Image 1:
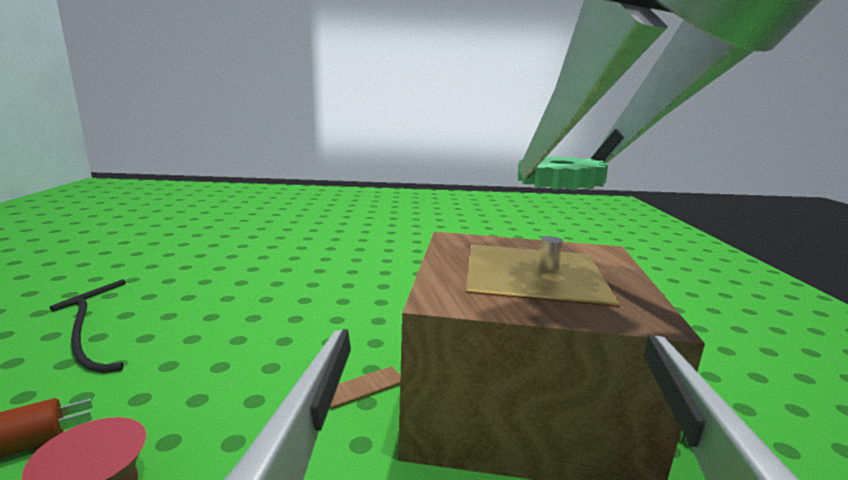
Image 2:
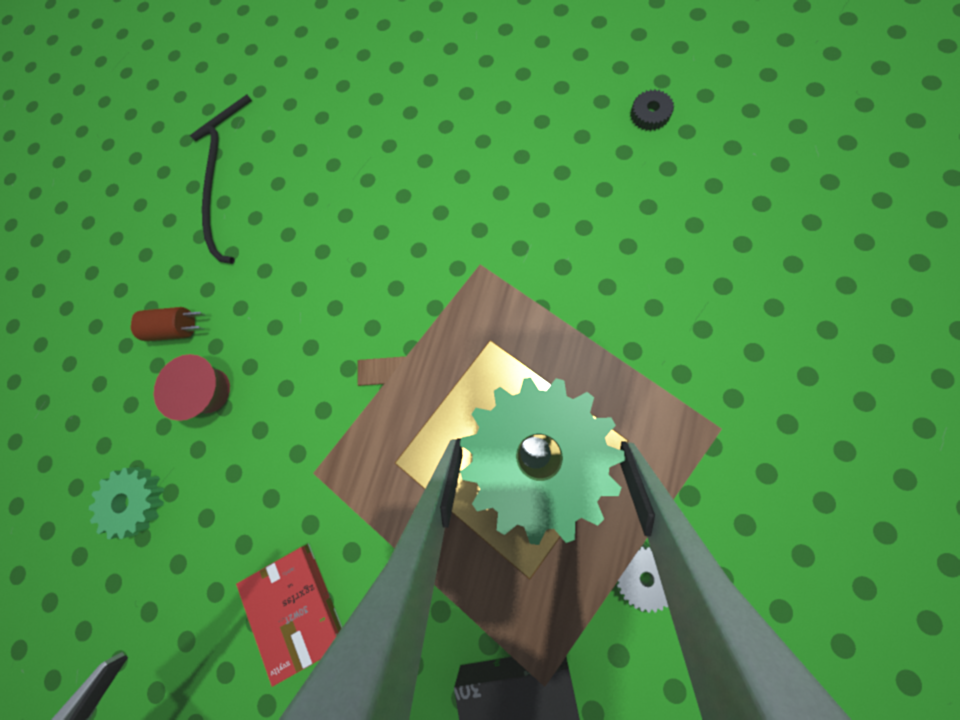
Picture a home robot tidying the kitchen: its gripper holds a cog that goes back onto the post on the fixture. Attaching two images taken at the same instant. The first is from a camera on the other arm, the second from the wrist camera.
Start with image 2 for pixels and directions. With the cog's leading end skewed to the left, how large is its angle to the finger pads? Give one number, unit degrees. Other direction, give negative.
-2

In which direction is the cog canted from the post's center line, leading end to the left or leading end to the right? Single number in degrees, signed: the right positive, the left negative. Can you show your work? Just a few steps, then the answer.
Leading end at [539, 456]
10 mm back along its center line: [539, 456]
If it were straight, that would be at [540, 457]
The difference has a component of 1.2 px to the left
At about 3.05 px/mm, that's 1.2 / 3.05 = 0.4 mm
Its tail end leans asin(0.4 / 10) = 2° that way, so its leading end points to the right
So: 2

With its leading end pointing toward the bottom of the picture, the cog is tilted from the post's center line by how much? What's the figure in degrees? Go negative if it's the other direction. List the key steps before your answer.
Leading end at [539, 456]
10 mm back along its center line: [539, 456]
If it were straight, that would be at [540, 457]
The difference has a component of 0.8 px toward the top of the picture
At about 3.11 px/mm, that's 0.8 / 3.11 = 0.3 mm
Its tail end leans asin(0.3 / 10) = 2° that way, so its leading end points toward the bottom of the picture
So: 2

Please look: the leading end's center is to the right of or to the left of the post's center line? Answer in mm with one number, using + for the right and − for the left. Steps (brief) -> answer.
Leading end at [539, 456], post at [535, 452]
Gap along the axis ≈ 38.9 mm
Pushed straight on, it lands at [535, 452]
Its miss has a component of 0.1 px to the left
Scale that way ≈ 2.23 px/mm
Offset = 0.1 / 2.23 = 0.0 mm
So: 0.0
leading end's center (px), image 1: [560, 180]
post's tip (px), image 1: [552, 239]
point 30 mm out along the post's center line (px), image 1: [558, 194]
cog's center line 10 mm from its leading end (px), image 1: [561, 165]
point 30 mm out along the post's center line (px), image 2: [538, 455]
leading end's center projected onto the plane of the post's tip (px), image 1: [552, 239]
